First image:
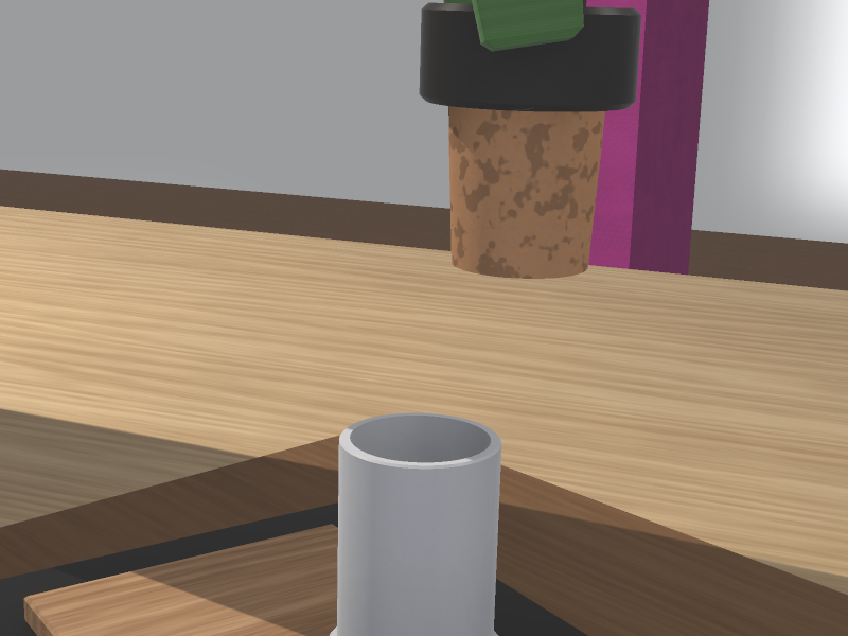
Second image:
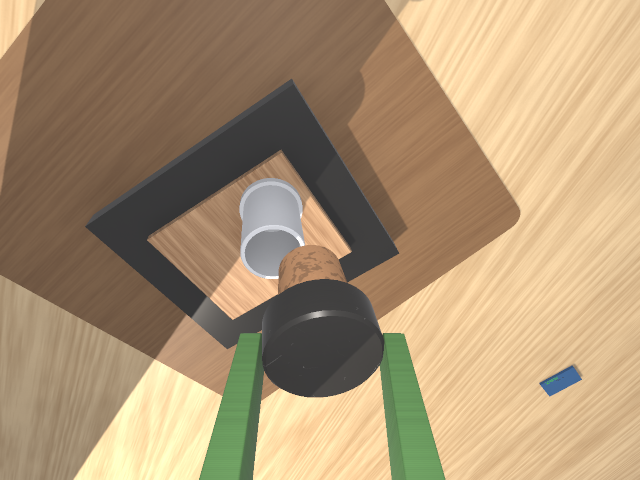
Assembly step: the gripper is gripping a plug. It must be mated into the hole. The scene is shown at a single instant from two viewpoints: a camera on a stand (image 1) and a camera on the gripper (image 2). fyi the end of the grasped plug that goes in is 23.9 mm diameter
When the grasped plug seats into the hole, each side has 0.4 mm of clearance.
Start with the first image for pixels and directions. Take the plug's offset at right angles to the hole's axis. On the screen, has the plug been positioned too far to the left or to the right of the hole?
It has been positioned too far to the right.
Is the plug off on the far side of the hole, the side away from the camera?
No
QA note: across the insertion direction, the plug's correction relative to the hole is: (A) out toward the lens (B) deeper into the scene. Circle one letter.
B
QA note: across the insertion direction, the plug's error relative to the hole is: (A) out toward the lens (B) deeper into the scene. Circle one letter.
A
